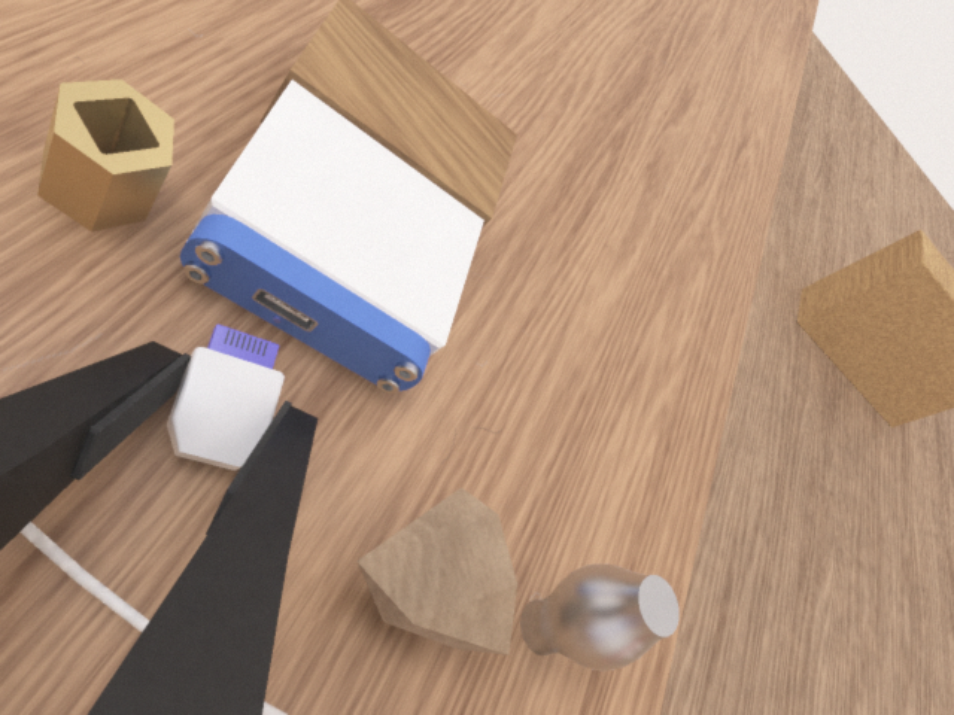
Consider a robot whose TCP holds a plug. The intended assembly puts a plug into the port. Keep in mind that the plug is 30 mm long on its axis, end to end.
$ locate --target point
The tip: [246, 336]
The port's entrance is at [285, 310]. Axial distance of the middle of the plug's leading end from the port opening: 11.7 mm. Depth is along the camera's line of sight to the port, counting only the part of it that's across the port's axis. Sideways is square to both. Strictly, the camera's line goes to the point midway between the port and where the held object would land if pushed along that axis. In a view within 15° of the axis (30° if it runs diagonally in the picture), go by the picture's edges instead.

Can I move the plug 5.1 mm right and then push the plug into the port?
No. Tilt the plug's rear end 10° left and 12° to the near side, pivoting on its tip. Turn it 3° clockwise, as seen from its rear end. Then make that move, and slide it straight in.

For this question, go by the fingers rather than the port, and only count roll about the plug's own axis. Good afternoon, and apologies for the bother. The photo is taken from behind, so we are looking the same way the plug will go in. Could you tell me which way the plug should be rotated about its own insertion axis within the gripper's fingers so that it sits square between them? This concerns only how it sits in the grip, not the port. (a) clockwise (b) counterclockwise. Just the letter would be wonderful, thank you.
b

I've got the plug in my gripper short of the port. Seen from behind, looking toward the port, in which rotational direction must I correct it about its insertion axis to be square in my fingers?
Counter-clockwise
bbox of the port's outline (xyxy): [254, 290, 315, 330]
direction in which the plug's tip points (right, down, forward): [0.16, -0.91, 0.37]
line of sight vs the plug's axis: 71°
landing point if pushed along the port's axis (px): [266, 300]
